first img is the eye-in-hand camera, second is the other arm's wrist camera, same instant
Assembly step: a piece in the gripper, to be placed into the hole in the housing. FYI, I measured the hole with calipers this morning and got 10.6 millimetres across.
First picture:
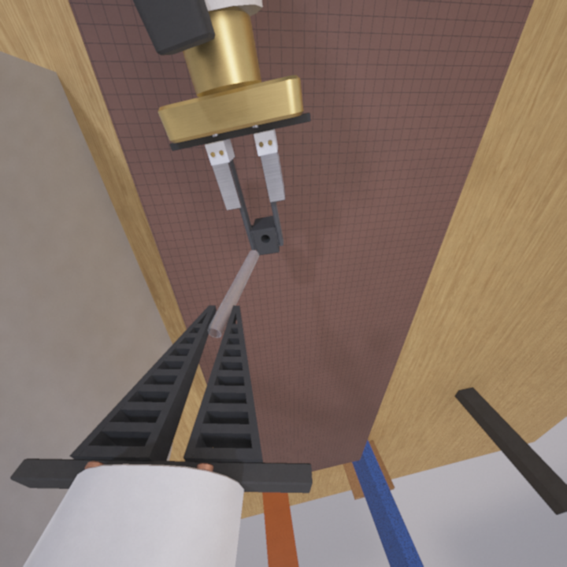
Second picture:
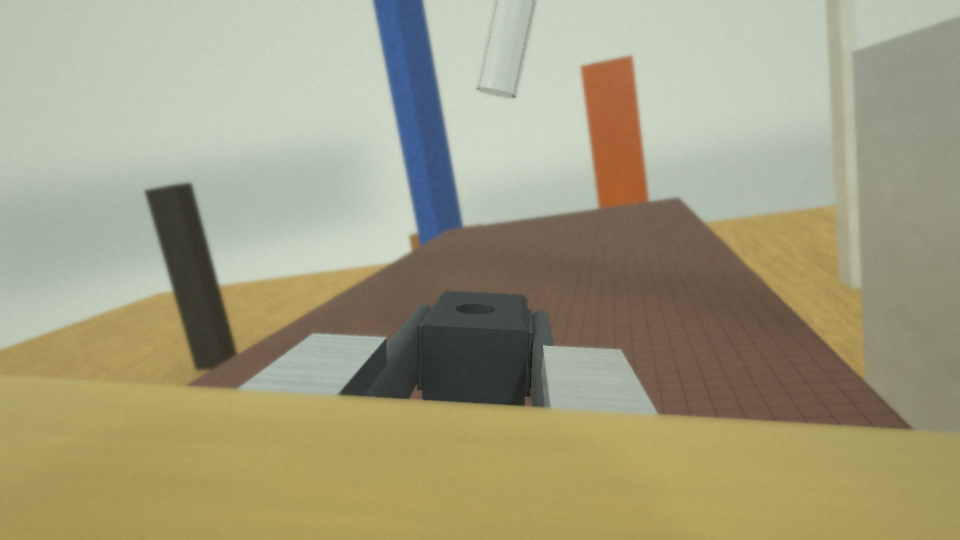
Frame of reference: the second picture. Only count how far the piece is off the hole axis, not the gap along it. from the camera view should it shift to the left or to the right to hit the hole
to the left

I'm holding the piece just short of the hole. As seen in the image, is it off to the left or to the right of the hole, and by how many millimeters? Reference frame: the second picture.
To the right, 3.4 mm

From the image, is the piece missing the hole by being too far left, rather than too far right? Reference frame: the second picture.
No

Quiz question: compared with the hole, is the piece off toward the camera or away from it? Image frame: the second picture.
Toward it

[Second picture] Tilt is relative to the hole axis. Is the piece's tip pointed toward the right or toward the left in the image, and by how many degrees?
Toward the left, 10°
